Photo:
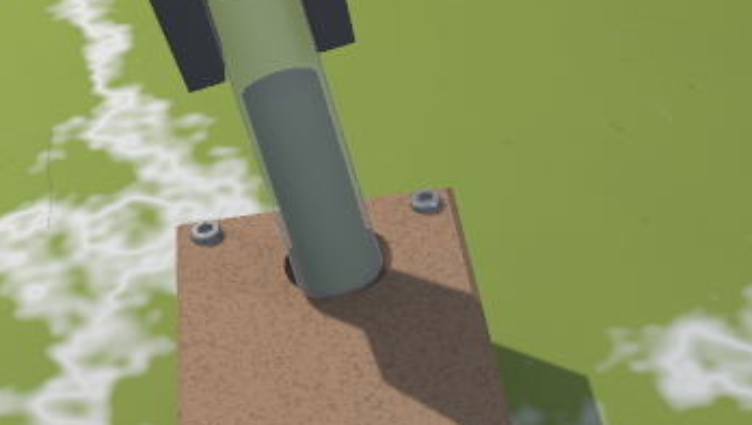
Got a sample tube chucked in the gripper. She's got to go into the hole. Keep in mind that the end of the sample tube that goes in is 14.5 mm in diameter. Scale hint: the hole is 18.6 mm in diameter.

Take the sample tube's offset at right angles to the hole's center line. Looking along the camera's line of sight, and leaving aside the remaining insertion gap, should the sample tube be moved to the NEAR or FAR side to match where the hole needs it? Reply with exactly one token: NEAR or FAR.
FAR
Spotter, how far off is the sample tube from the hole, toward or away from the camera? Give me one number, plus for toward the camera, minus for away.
+6.7 mm
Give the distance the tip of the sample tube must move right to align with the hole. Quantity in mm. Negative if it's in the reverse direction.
-0.2
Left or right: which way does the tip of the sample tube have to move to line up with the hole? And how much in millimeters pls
left, 0.2 mm
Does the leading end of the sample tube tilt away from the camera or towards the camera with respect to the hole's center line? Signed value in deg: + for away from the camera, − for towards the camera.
-12.4
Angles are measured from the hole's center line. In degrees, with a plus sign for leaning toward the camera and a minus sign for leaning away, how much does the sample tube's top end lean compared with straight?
-12.4°
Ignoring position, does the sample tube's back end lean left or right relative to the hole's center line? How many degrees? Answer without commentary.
left, 9.2°
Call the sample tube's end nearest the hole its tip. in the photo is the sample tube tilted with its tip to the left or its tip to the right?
right
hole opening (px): (338, 259)
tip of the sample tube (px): (341, 277)
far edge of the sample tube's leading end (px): (340, 258)
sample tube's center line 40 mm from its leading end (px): (272, 60)
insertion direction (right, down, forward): [0.07, 0.83, 0.55]
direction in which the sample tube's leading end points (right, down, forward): [0.25, 0.89, 0.37]
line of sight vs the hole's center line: 50.0°
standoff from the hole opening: 1.9 mm
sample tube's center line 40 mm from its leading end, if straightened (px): (315, 77)
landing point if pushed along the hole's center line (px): (343, 285)
